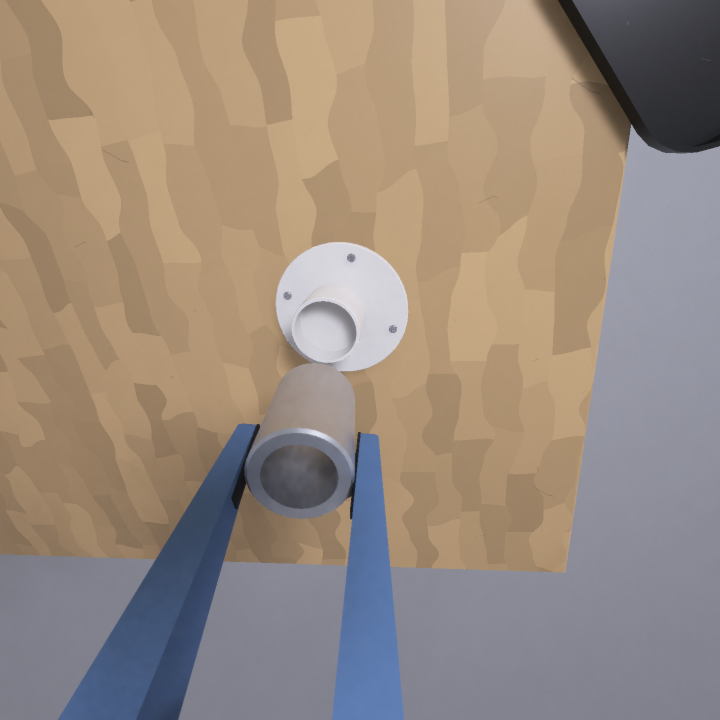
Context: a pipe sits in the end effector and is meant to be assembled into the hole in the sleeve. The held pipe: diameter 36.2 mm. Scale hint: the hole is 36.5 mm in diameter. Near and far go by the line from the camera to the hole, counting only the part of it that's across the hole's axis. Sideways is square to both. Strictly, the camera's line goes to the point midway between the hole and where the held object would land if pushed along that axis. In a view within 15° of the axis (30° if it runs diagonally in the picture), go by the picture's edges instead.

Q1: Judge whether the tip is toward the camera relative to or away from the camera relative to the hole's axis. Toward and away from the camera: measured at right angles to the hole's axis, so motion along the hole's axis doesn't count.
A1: Away
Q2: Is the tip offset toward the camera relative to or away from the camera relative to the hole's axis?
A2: Away
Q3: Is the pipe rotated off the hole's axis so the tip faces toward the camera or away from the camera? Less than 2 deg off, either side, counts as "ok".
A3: Away
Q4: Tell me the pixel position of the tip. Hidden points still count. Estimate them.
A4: [315, 399]
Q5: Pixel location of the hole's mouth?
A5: [325, 331]
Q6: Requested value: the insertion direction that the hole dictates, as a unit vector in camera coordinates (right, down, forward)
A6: [0.12, -0.42, 0.90]
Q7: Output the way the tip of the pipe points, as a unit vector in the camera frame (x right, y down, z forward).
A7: [-0.01, -0.36, 0.93]
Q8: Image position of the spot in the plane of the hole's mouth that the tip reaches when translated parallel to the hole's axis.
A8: [337, 349]
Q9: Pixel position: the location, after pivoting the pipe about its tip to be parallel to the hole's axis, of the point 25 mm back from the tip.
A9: [301, 431]
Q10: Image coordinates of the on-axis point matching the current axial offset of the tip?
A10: [299, 377]
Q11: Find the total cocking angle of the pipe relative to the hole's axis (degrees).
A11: 9 deg
